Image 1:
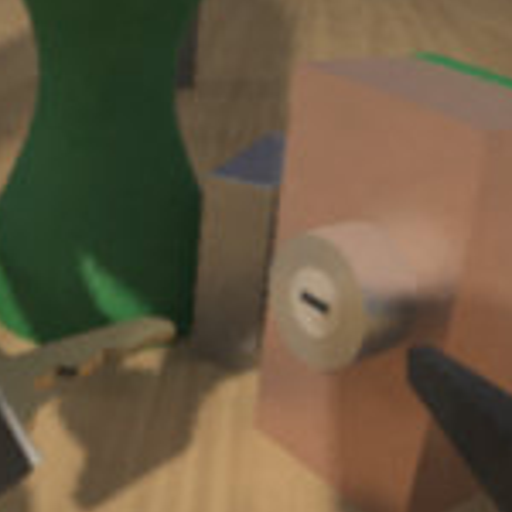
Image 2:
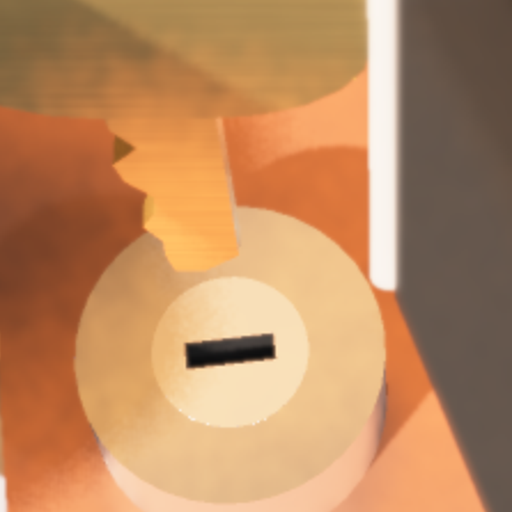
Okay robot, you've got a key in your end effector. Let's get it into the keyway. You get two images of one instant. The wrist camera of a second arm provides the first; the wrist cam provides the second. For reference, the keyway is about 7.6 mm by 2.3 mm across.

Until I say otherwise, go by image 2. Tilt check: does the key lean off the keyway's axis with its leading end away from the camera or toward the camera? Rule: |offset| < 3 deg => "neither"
neither
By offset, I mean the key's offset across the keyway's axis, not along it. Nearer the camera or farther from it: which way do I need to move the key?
Farther from it.
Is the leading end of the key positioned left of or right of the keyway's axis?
left
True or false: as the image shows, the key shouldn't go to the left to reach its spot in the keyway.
True
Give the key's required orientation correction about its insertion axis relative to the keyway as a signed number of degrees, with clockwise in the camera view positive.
-7°
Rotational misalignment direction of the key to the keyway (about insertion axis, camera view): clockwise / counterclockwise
clockwise
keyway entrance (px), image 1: (314, 302)
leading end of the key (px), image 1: (169, 328)
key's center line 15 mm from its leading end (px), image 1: (90, 352)
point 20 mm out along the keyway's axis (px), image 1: (231, 326)
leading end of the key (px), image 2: (191, 257)
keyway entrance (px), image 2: (230, 351)
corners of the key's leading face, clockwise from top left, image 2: (176, 244), (206, 244), (205, 270), (175, 270)
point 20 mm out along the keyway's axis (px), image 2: (214, 272)
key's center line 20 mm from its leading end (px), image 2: (166, 145)
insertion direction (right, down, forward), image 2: [0.00, 0.43, 0.90]
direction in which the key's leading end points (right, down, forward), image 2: [0.01, 0.45, 0.89]
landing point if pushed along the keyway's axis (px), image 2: (222, 395)
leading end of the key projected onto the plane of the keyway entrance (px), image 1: (321, 286)
